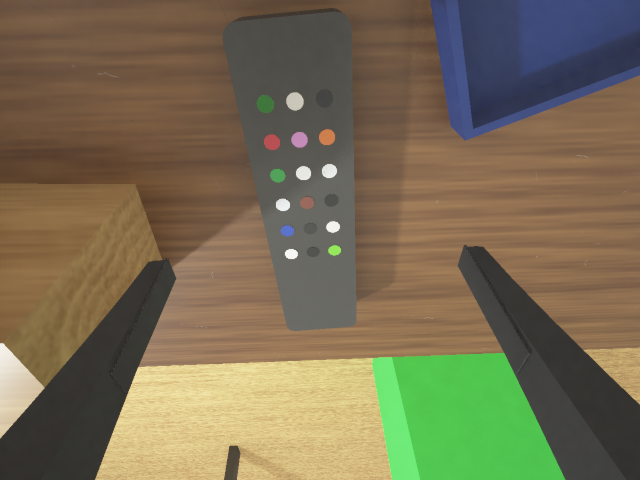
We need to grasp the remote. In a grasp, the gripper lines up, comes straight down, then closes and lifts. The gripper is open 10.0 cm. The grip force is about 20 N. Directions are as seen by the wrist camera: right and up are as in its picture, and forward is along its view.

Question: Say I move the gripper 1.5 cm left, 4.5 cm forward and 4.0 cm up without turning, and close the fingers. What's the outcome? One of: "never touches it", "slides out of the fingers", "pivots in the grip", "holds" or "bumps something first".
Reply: holds
